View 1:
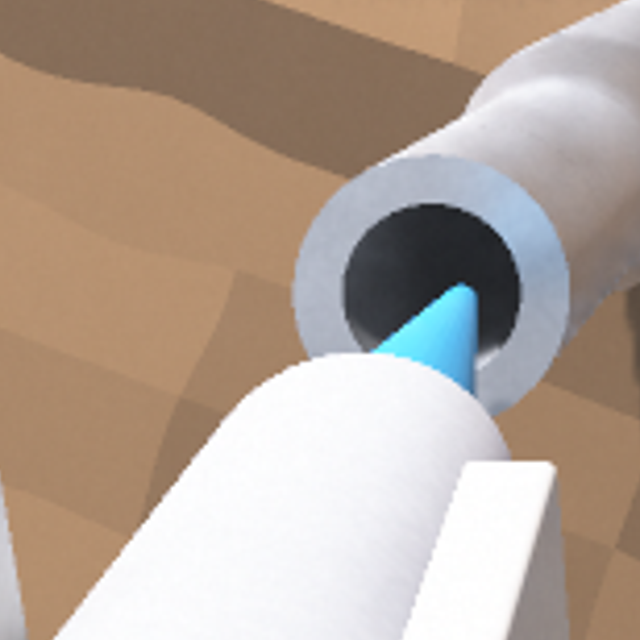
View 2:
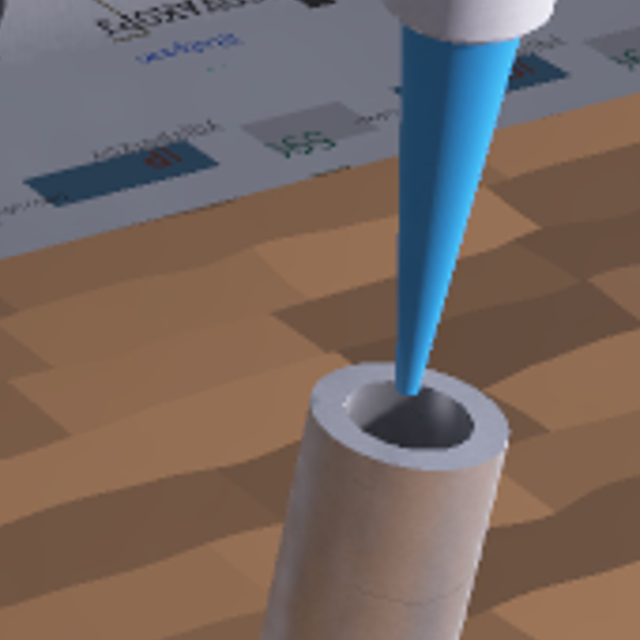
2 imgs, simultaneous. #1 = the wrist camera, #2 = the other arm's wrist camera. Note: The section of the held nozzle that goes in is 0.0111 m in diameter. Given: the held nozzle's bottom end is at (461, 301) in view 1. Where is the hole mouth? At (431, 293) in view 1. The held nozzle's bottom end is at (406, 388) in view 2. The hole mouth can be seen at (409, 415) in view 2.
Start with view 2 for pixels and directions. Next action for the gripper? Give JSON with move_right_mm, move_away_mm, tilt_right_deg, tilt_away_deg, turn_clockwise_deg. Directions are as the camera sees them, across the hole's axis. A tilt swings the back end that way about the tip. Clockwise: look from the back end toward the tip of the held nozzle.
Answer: {"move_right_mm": 0.8, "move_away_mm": 3.1, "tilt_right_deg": 3, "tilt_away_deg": 6, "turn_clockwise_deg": 0}
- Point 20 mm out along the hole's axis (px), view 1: (352, 360)
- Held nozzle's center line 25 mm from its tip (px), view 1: (412, 399)
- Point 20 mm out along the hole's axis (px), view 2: (448, 243)
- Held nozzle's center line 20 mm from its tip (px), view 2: (431, 222)
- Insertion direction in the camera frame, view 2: [-0.05, 0.85, 0.52]
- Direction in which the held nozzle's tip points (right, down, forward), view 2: [0.04, 0.81, 0.59]
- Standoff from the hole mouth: 5 mm
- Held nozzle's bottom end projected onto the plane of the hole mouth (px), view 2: (397, 429)
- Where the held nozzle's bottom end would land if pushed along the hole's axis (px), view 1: (476, 287)
